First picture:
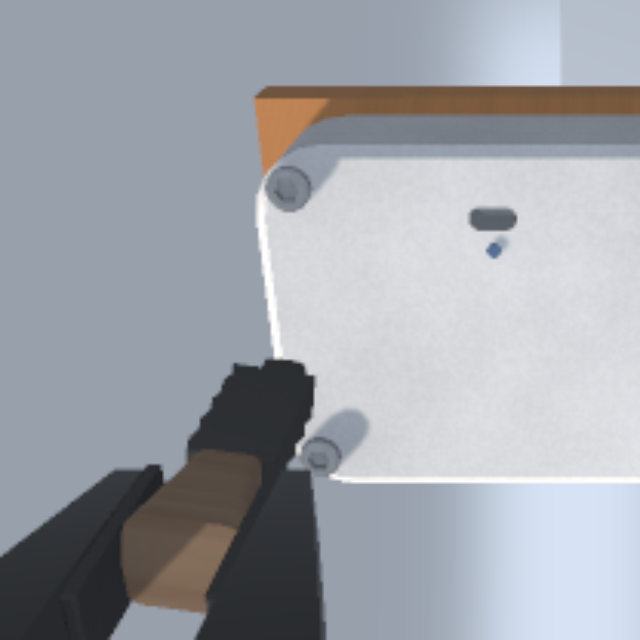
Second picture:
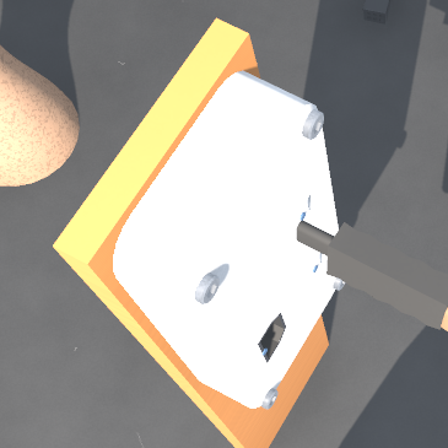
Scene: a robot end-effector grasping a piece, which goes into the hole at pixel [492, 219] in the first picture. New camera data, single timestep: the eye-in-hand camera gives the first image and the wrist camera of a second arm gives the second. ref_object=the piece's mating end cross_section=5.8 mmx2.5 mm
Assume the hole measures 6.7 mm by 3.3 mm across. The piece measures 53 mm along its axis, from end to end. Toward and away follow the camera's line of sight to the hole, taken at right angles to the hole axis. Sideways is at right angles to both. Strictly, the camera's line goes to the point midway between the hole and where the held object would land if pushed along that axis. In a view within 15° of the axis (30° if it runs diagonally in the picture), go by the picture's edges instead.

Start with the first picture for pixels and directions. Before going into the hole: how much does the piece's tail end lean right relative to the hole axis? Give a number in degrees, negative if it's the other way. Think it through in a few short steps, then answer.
Leading end at (285, 367)
50 mm back along its center line: (191, 549)
If it were straight, that would be at (182, 549)
The difference has a component of 8.4 px right
At about 9.69 px/mm, that's 8.4 / 9.69 = 0.9 mm
Its tail end leans asin(0.9 / 50) = 1° that way, so its leading end points left
Final answer: 1
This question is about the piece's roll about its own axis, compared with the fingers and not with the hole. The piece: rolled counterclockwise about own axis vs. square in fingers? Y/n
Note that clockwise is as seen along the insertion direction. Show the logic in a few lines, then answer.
Across its leading end, its midline runs from (264, 364) to (306, 370)
Square in the fingers, that would run from (264, 367) to (306, 367)
So it's rolled about 10° clockwise
Final answer: No
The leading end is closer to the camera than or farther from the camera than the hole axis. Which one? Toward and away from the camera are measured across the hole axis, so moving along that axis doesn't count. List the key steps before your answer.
The first picture: leading end at (285, 367), hole at (492, 219)
The second picture: leading end at (299, 230), hole at (311, 200)
Let g be the gap along the axis, d the offset away from the first picture's camera, and s the offset to the right in the first picture
s ≈ -17.1 mm
In the first picture it looks 28.1 mm out along the axis: 0.31 g + 0.94 d + 0.13 s = 28.1
In the second picture it looks 0.4 mm out along the axis: 0.96 g - 0.22 d + 0.2 s = 0.4
Solving: g = 10.6 mm, d = 28.8 mm
Final answer: Farther
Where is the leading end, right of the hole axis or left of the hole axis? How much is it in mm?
Left, 17.1 mm
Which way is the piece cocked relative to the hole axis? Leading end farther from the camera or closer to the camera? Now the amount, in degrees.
Farther, 1 degree
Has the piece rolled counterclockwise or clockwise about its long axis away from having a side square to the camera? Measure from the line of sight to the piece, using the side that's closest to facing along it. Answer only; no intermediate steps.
Counterclockwise
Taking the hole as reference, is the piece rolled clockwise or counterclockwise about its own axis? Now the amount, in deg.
Clockwise, 10 degrees
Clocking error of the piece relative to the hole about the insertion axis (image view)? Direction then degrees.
CW 10 deg
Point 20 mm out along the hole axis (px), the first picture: (477, 266)
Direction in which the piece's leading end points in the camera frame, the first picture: [-0.01, -0.47, 0.88]
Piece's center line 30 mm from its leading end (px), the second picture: (435, 299)
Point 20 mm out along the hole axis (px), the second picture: (387, 238)
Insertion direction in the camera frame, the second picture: [-0.89, -0.45, 0.12]
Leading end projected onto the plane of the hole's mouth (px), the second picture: (253, 207)
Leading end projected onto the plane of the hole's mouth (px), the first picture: (301, 338)
